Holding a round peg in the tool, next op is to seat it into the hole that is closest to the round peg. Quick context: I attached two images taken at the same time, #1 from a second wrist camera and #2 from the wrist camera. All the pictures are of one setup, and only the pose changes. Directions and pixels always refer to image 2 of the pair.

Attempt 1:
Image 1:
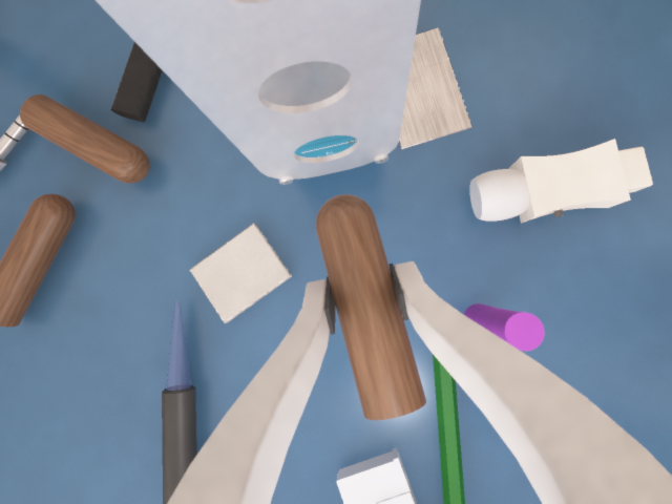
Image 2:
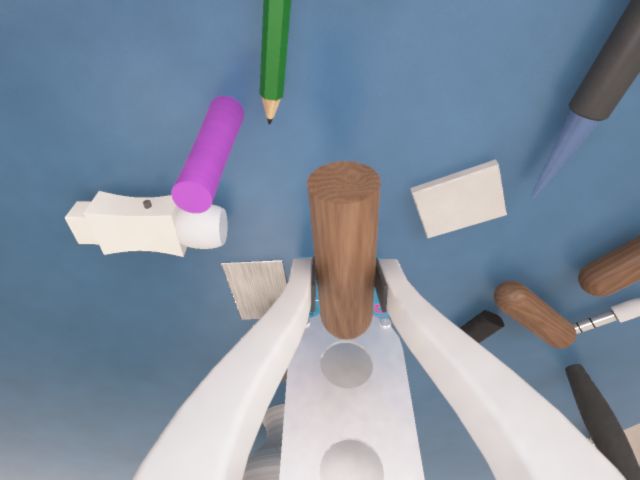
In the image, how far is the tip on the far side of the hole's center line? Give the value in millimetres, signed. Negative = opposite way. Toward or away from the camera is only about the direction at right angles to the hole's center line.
7.1
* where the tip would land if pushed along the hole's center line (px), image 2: (345, 346)

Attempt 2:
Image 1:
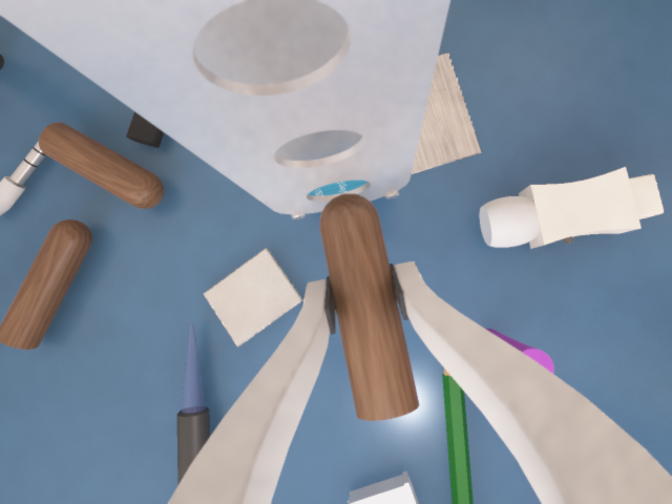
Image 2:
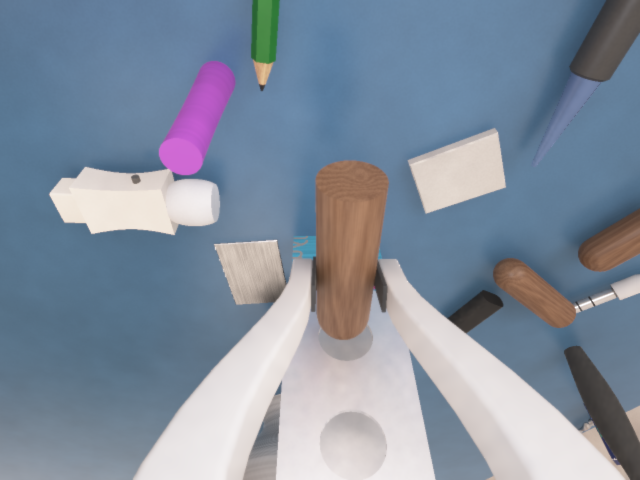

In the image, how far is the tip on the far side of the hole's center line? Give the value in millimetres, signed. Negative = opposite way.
2.8
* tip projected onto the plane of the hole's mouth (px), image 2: (341, 329)

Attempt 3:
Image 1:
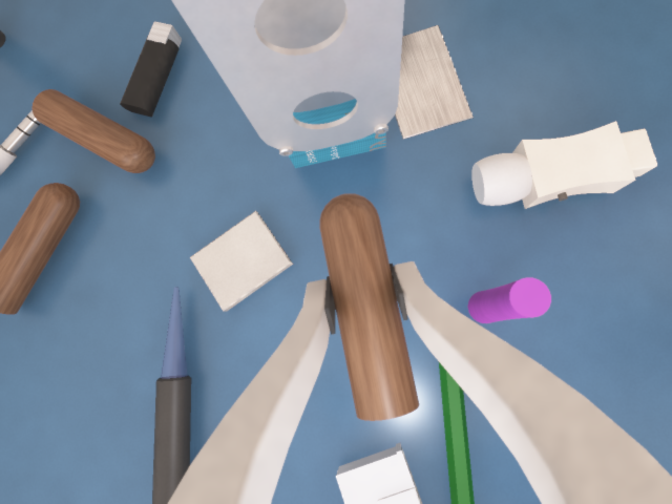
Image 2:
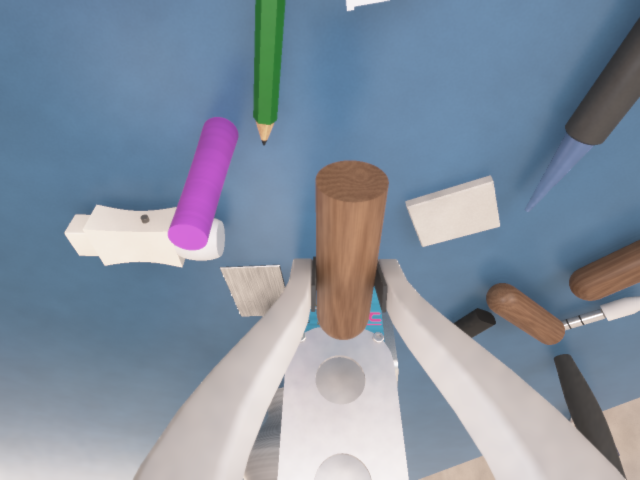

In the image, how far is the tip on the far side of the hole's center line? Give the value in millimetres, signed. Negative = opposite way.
9.3
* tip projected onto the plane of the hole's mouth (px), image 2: (339, 356)

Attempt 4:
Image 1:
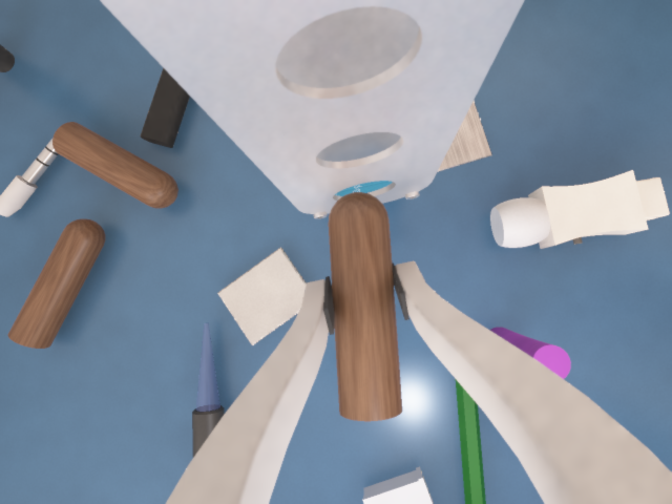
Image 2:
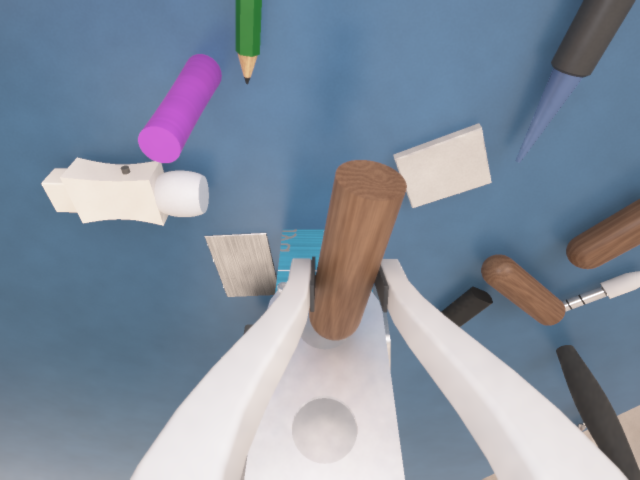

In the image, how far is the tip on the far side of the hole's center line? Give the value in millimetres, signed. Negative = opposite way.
-1.5
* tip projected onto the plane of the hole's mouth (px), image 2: (331, 329)
